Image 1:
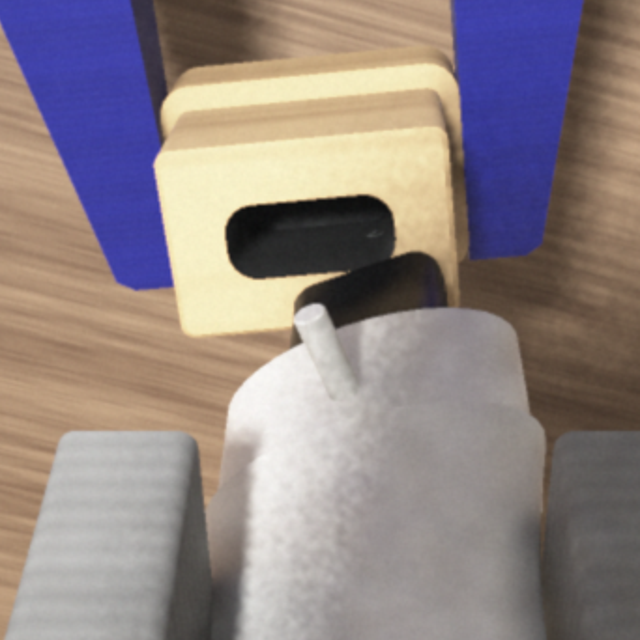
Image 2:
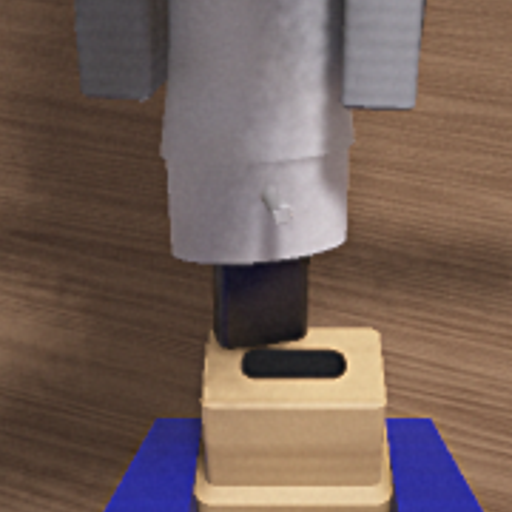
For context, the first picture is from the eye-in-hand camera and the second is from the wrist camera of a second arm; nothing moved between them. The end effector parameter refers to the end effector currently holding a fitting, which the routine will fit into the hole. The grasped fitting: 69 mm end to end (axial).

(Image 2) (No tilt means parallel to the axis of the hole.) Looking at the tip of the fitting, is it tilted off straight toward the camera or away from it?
Toward
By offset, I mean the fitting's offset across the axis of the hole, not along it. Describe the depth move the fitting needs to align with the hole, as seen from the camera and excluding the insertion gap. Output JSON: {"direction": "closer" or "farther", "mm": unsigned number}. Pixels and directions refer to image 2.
{"direction": "closer", "mm": 4}
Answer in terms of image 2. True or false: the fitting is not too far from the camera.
False
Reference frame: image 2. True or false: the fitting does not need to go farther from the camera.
True
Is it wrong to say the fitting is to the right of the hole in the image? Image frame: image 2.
Yes
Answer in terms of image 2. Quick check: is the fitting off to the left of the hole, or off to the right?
It's off to the left.
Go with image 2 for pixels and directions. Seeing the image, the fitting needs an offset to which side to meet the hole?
The right
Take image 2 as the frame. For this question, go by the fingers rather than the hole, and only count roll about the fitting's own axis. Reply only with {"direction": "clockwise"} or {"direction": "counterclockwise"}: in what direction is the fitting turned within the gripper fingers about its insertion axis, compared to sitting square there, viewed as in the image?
{"direction": "counterclockwise"}
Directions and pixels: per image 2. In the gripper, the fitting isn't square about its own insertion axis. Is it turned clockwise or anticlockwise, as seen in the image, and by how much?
anticlockwise, 20.6°
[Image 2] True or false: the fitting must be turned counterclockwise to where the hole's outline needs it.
False
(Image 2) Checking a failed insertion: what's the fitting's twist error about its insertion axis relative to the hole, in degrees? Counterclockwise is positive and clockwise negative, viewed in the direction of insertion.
15.2°
